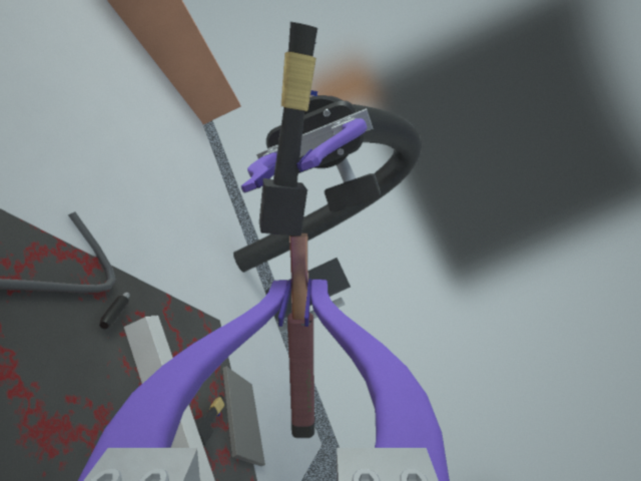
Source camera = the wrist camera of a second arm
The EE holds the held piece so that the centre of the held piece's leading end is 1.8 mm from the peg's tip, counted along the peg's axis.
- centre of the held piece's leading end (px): (279, 229)
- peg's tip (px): (298, 235)
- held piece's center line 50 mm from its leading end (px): (292, 118)
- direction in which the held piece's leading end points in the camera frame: [-0.16, 0.92, 0.35]
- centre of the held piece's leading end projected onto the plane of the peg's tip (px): (279, 232)

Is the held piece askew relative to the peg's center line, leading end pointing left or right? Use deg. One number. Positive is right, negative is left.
-9

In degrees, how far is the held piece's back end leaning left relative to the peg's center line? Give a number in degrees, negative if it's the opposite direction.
-9

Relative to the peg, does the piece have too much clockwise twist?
No.

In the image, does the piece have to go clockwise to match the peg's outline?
Yes.

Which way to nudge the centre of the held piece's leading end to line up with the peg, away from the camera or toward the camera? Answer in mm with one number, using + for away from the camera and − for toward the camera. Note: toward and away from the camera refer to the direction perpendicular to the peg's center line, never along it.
-4

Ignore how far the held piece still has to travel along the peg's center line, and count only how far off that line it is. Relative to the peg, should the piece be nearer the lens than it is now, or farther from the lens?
Nearer

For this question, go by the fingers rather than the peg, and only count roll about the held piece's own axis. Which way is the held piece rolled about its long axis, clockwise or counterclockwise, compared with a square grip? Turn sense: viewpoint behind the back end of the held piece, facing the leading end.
counterclockwise
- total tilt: 9°
